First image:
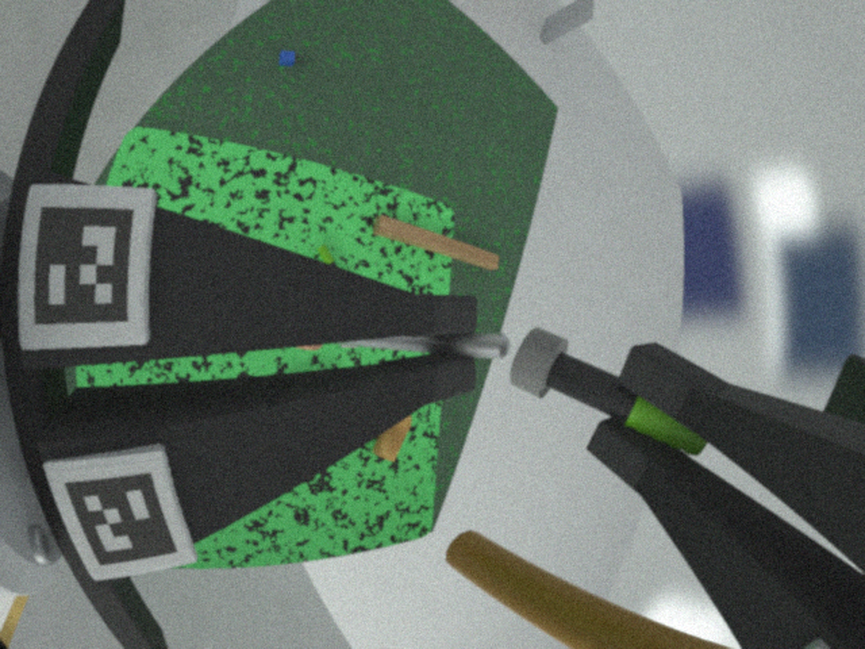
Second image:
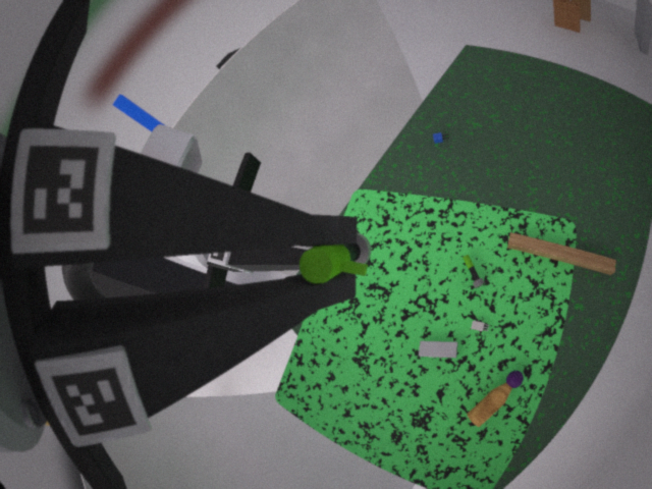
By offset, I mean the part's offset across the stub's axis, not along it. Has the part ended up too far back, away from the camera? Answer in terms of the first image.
Yes
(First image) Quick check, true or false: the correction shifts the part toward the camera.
True
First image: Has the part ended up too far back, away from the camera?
Yes
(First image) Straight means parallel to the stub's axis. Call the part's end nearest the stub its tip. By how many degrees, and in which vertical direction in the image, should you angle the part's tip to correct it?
19° down
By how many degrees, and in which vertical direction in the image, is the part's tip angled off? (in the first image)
19° up
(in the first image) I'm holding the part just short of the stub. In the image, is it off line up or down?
down
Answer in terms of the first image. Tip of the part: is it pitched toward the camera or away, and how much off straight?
Away, 9°
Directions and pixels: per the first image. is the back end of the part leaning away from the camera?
no
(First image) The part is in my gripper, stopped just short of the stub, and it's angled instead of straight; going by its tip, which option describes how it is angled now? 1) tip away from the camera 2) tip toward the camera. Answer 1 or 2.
1
